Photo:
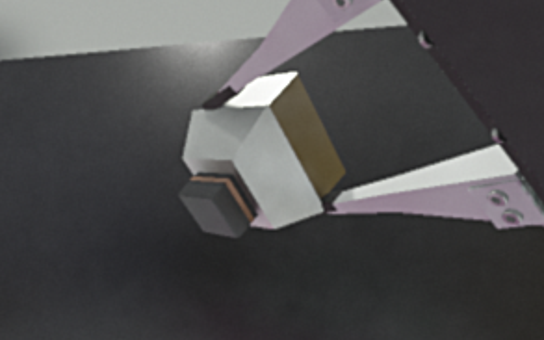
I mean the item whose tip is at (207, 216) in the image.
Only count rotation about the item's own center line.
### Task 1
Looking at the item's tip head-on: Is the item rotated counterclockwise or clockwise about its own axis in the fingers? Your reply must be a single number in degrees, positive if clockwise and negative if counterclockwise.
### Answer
18

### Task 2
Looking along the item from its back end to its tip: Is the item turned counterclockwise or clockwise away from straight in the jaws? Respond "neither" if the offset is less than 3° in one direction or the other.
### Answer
Counterclockwise

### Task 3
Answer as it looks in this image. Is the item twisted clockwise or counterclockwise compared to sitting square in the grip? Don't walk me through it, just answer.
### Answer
Clockwise
